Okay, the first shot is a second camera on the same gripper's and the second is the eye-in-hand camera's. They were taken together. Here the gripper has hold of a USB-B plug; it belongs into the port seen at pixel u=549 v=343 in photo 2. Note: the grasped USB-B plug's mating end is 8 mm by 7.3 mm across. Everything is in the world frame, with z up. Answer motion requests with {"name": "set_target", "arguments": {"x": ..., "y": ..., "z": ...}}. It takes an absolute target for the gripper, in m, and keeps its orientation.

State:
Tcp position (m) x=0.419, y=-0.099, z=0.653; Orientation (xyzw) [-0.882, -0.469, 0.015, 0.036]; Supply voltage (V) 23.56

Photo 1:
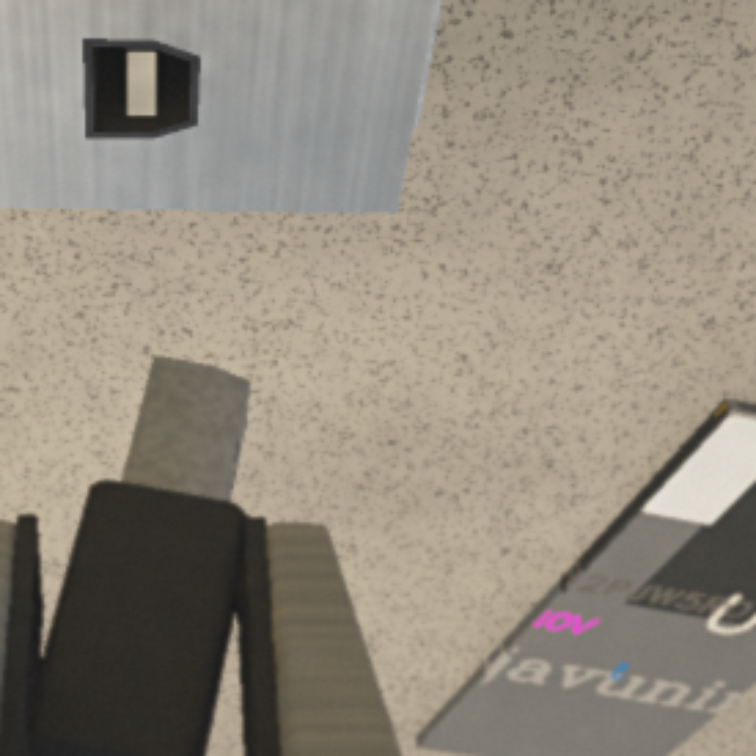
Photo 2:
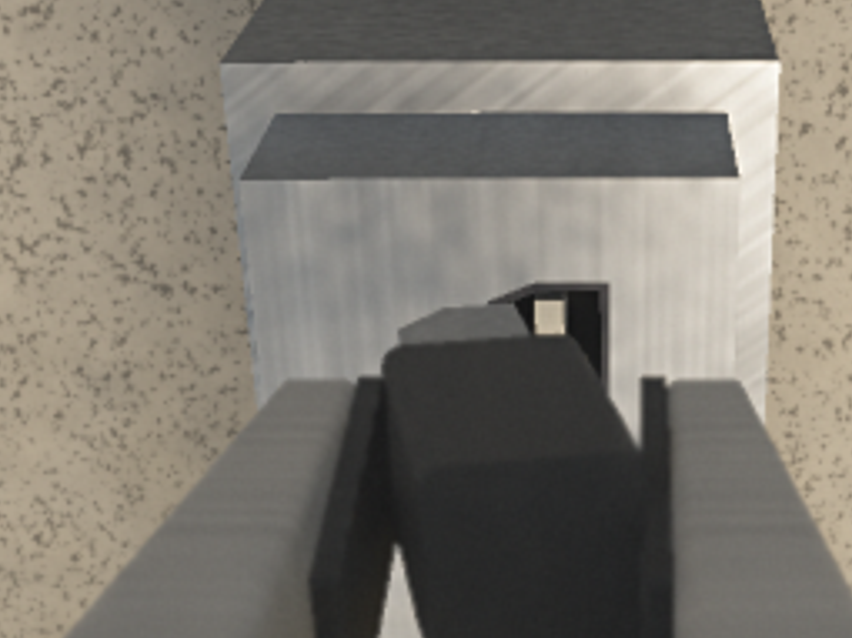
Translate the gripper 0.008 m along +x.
{"name": "set_target", "arguments": {"x": 0.427, "y": -0.099, "z": 0.653}}
